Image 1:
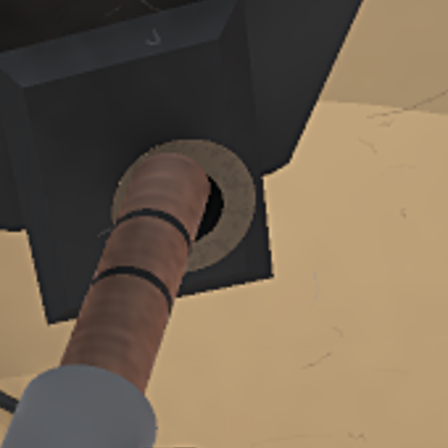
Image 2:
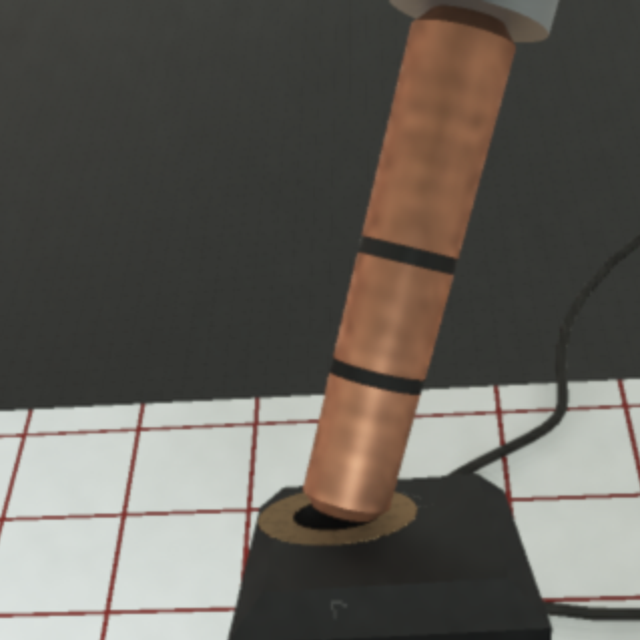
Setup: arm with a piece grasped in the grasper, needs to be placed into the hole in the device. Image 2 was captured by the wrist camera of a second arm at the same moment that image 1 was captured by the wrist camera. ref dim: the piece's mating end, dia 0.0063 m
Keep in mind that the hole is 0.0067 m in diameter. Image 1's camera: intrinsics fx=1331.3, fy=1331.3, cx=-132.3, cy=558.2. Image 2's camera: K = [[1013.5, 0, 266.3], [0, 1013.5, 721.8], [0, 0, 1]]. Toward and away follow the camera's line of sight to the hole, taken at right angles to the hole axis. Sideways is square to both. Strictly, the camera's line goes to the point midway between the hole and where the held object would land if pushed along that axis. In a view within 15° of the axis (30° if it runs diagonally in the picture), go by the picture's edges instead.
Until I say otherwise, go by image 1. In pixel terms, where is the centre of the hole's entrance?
(183, 207)

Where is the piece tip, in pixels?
(172, 181)

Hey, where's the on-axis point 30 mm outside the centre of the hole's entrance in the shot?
(229, 388)

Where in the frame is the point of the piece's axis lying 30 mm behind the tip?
(87, 419)

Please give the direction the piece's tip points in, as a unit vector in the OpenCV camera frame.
[0.33, -0.72, 0.61]

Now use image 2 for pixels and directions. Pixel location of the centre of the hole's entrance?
(336, 514)

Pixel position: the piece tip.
(342, 511)

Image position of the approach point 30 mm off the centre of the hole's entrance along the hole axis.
(304, 32)

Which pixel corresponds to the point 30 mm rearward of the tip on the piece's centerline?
(468, 17)

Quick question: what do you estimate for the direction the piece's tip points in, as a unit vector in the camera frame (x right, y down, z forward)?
[-0.21, 0.88, 0.43]

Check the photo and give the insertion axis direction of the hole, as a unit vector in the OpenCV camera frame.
[0.10, 0.85, 0.52]

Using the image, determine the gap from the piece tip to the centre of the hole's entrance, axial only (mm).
1.4 mm

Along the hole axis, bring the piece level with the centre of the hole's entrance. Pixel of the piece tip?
(344, 529)

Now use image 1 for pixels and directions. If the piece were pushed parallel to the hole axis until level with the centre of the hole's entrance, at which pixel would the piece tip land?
(170, 174)

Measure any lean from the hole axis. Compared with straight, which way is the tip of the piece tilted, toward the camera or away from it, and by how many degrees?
Toward the camera, 5.6°

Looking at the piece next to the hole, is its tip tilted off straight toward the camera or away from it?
Its tip is tilted off toward the camera.

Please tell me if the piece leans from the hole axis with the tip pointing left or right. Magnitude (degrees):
Right, 18.0°

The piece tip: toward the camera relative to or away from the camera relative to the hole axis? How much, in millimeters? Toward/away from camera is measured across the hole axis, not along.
Toward, 3.2 mm

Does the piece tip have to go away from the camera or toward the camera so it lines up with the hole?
Away

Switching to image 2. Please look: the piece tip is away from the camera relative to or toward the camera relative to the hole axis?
Toward

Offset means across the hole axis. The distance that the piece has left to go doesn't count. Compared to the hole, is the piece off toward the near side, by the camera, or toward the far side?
Toward the near side, 3.2 mm.
